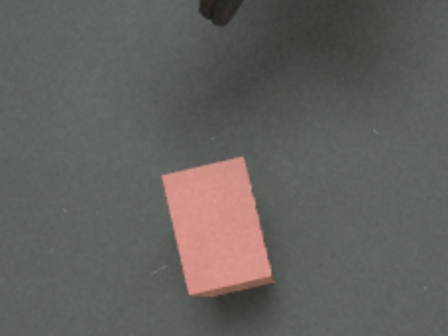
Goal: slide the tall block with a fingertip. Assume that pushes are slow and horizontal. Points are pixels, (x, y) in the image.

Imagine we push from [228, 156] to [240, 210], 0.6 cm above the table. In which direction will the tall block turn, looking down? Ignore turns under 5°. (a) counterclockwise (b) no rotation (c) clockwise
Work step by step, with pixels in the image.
In the image, it goes mostly down.
The center of mass is at [225, 235]. Projected to the push's height, it's at [231, 242].
The push's line passes right of the center of mass.
Pushing down, right of the center of mass, turns it clockwise.
Answer: c
